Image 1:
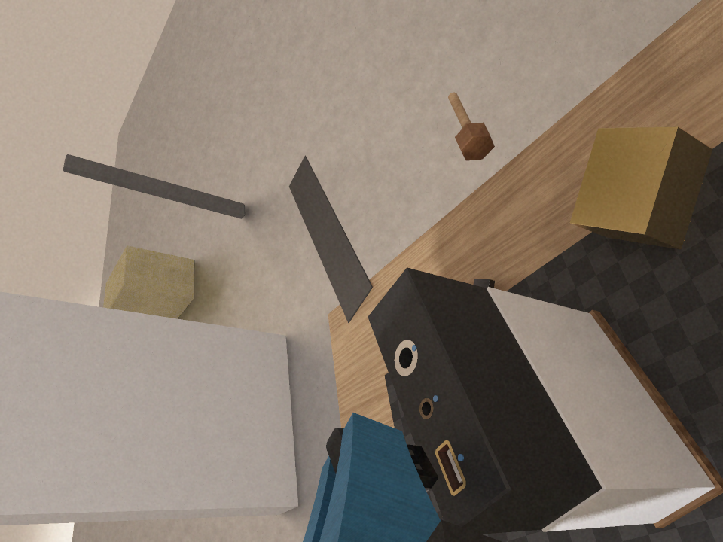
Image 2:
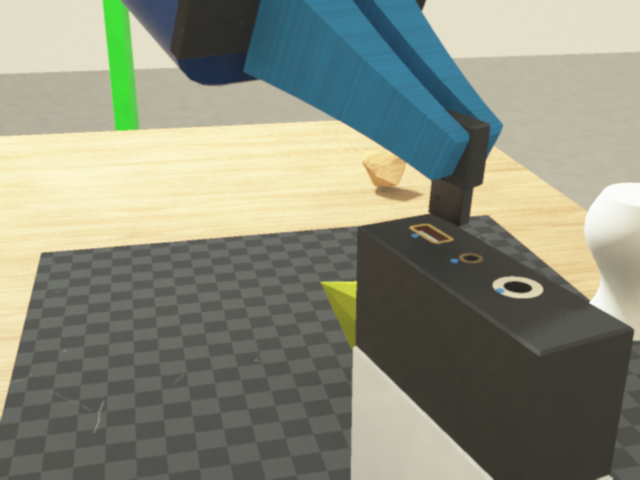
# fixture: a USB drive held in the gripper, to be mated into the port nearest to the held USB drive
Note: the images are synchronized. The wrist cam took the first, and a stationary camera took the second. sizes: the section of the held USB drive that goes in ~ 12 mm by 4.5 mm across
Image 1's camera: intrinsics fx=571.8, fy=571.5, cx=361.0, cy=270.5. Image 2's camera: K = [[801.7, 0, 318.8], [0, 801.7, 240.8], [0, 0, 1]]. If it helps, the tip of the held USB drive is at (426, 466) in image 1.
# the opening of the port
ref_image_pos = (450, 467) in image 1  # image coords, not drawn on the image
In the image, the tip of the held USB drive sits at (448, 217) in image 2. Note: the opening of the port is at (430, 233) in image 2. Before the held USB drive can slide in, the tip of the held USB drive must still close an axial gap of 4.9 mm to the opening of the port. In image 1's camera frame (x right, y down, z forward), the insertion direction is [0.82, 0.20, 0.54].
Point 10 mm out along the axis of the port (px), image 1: (423, 466)
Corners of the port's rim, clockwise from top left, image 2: (412, 227), (426, 224), (450, 239), (435, 242)
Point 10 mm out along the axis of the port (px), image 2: (432, 200)
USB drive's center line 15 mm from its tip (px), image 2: (454, 168)
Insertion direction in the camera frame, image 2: [0.00, 0.92, 0.38]
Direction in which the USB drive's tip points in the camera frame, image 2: [-0.04, 0.90, 0.44]
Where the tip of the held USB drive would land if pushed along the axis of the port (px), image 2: (447, 233)
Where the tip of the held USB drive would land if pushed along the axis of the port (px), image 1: (439, 466)

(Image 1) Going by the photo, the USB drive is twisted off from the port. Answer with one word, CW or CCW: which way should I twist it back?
CW

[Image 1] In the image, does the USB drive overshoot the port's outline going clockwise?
No.

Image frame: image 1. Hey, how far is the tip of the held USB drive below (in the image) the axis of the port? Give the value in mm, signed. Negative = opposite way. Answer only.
-0.1

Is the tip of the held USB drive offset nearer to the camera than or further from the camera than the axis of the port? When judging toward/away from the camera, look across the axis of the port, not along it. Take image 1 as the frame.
Further

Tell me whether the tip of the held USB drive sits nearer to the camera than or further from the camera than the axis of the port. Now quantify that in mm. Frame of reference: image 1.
4.6 mm further

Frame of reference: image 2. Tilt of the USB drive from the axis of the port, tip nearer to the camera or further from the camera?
Further

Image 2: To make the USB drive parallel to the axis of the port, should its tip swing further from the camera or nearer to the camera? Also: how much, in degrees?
3 degrees nearer
